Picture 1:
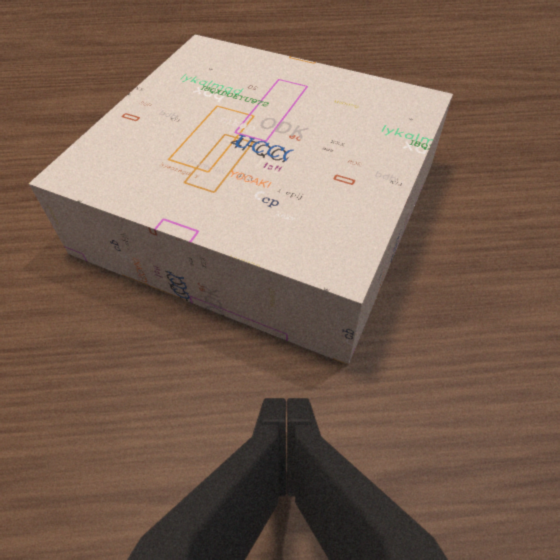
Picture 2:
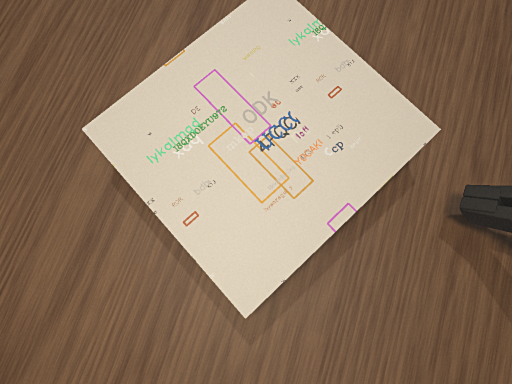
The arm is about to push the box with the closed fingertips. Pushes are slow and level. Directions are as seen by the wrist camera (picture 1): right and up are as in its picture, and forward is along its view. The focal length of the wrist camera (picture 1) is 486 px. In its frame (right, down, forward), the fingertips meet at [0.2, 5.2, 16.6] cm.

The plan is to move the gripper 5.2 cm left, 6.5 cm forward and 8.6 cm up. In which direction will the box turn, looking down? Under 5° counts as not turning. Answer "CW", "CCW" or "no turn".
CW
